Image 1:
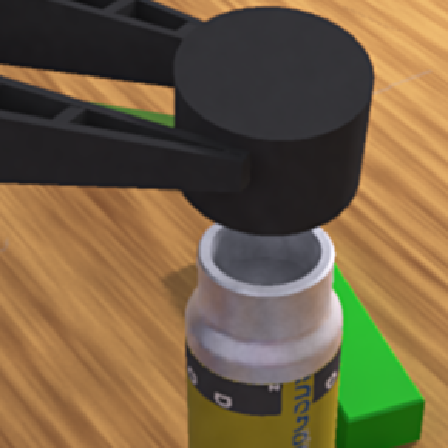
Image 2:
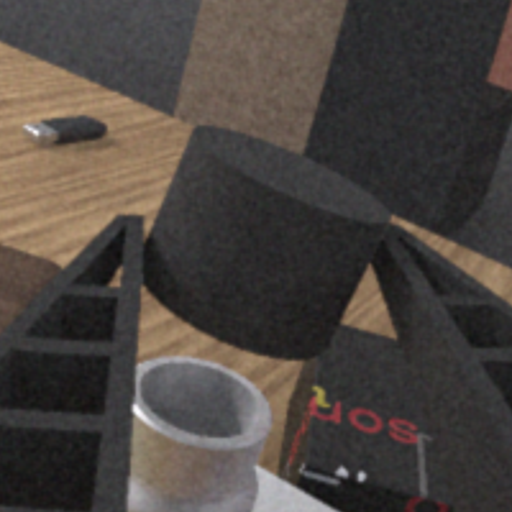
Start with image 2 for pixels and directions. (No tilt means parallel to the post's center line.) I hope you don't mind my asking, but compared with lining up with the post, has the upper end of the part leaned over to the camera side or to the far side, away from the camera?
Far side
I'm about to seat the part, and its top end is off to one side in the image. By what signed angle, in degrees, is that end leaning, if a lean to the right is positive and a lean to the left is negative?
7°
